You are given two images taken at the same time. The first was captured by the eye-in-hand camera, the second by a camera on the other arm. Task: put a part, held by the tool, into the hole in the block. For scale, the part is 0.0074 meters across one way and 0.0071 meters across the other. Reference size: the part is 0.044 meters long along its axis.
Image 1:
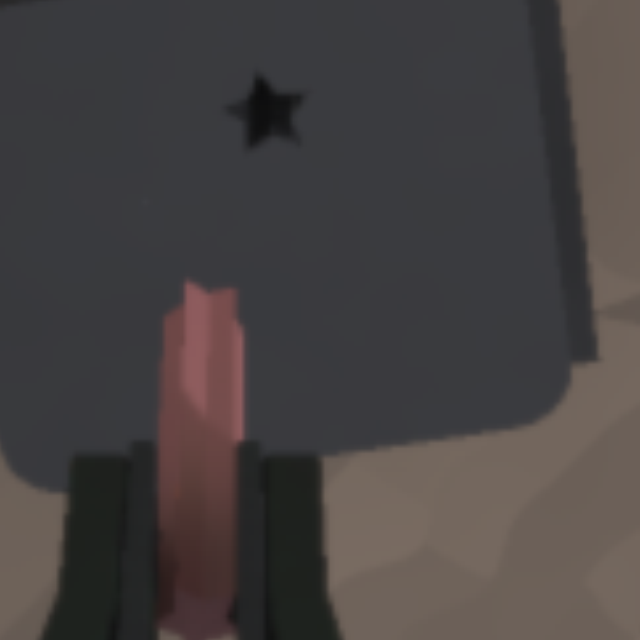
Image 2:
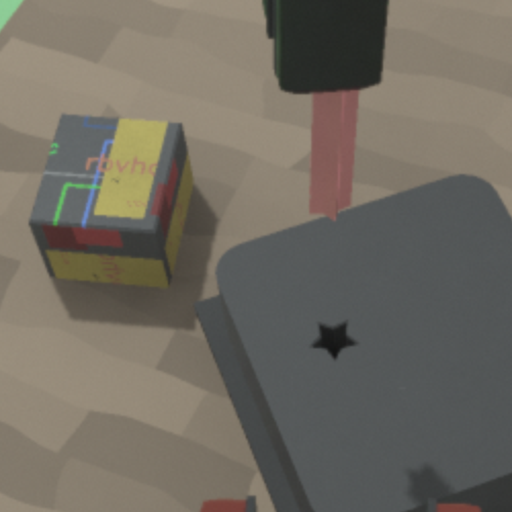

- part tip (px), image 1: (205, 312)
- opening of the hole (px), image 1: (265, 114)
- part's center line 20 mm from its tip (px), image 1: (202, 438)
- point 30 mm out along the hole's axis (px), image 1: (256, 232)
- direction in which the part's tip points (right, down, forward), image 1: [0.00, -0.66, 0.75]
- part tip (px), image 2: (327, 204)
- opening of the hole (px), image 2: (333, 338)
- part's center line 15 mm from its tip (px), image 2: (331, 139)
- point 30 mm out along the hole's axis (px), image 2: (327, 246)
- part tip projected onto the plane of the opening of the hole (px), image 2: (337, 356)
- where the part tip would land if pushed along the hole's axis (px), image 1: (227, 115)
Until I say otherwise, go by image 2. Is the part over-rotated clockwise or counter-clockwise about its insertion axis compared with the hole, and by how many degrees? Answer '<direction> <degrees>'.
counter-clockwise 15
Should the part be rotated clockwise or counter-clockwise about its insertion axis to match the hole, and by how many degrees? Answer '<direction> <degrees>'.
clockwise 15
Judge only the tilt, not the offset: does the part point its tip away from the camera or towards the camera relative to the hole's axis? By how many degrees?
towards, 3°
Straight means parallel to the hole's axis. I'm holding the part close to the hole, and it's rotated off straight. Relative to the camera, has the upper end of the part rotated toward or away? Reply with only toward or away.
away
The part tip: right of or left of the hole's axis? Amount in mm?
right, 0.6 mm
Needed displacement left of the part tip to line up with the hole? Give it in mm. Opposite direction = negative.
0.6
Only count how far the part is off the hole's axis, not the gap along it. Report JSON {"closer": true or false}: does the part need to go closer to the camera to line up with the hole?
{"closer": false}
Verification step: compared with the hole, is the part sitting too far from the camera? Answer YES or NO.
NO
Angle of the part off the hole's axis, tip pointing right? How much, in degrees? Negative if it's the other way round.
-5
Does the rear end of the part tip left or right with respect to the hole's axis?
right
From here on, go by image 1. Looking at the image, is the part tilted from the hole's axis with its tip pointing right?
no
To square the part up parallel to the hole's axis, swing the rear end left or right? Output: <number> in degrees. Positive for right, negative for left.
-3
